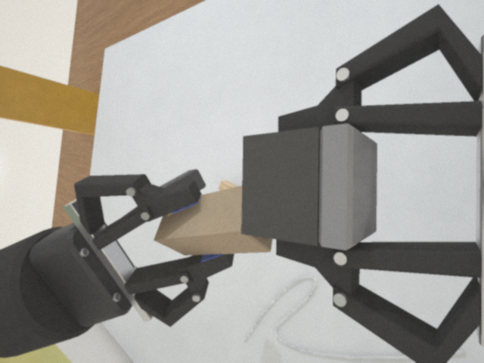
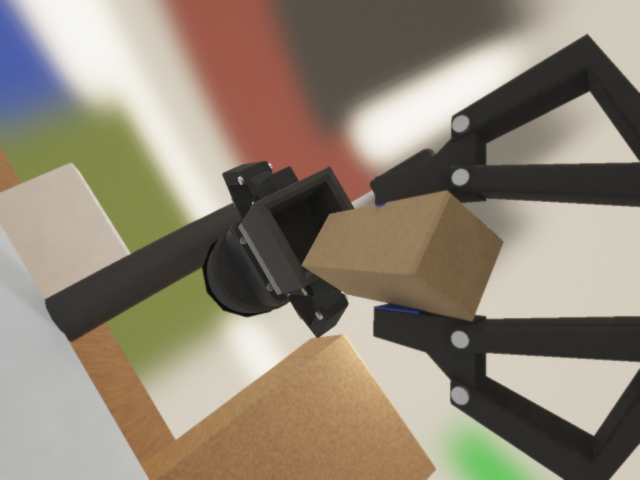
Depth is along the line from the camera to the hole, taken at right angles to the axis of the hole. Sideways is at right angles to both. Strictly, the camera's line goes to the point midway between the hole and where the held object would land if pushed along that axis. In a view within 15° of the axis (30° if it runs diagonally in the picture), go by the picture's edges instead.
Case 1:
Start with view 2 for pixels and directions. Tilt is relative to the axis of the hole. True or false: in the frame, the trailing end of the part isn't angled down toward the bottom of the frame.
False
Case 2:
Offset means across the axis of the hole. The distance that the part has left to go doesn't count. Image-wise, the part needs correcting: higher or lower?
Higher
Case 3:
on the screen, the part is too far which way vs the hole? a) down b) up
a
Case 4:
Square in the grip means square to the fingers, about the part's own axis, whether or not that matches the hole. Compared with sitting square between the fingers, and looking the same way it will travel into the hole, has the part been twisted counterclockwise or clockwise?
clockwise
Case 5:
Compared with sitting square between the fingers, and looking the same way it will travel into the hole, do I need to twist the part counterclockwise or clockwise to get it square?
counterclockwise
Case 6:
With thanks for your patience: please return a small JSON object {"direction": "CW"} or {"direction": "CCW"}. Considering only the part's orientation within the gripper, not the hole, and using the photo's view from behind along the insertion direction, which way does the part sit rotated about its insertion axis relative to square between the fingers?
{"direction": "CW"}
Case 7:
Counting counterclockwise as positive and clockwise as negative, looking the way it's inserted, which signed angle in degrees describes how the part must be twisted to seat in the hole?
-31°
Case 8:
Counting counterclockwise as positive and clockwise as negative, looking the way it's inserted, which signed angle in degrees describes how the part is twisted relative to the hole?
31°
